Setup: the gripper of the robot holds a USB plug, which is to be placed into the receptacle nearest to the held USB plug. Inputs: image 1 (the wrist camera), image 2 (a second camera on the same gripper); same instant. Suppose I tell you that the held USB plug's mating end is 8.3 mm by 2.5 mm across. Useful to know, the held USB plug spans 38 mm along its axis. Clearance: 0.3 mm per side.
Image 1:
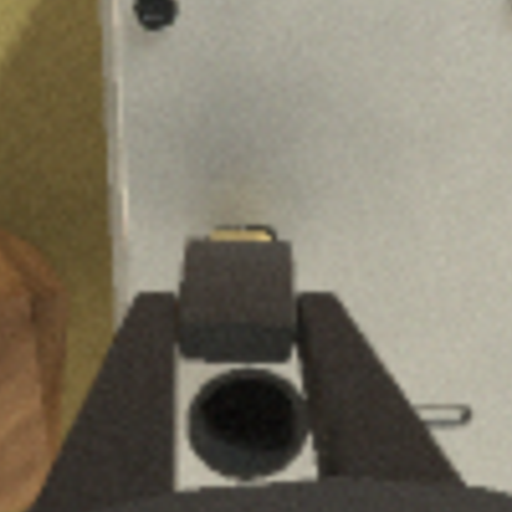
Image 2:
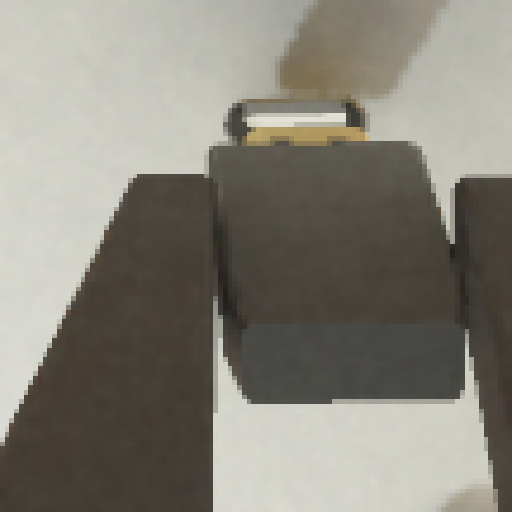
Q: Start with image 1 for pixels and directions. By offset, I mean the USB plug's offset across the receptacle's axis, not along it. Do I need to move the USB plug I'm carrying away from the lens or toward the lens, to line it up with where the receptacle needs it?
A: I need to move it away from the lens.

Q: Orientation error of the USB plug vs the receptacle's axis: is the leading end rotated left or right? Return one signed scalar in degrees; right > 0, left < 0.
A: 2

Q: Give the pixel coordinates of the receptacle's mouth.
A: (243, 239)

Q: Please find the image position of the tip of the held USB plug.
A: (239, 240)

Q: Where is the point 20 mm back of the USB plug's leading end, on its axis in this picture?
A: (237, 289)

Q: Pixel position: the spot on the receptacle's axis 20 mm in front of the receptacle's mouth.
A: (249, 288)

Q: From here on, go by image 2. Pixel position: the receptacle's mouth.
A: (295, 123)

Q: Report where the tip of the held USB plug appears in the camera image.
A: (306, 143)

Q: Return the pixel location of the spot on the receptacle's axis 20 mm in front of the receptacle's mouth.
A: (302, 226)

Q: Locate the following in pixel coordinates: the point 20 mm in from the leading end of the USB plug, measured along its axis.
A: (328, 248)

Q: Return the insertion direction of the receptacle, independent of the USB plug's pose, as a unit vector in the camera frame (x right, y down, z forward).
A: [0.01, -0.27, 0.96]

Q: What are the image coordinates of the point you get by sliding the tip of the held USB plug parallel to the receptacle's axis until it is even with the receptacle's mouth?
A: (305, 132)

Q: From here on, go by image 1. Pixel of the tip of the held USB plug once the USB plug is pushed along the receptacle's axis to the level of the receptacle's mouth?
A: (238, 235)
